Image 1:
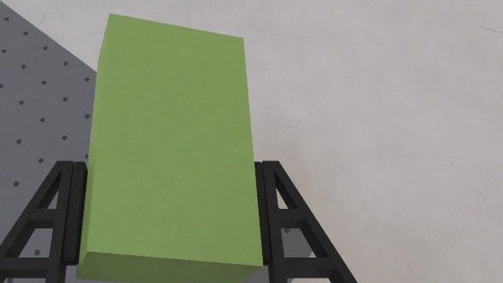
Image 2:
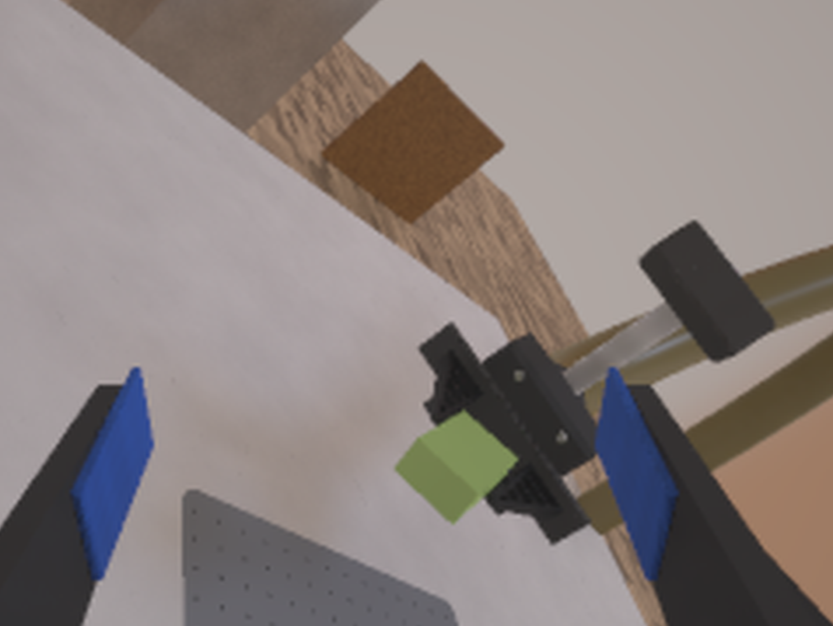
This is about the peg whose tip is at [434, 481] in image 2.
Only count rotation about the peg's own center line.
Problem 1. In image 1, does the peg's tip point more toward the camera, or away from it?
away

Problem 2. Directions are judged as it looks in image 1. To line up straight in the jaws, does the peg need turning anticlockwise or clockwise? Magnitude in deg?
anticlockwise, 15 degrees

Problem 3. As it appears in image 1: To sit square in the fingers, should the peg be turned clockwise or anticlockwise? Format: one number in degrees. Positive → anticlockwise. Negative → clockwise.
15

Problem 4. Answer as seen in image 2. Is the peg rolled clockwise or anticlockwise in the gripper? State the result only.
anticlockwise

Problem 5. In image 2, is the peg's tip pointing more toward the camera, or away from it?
toward
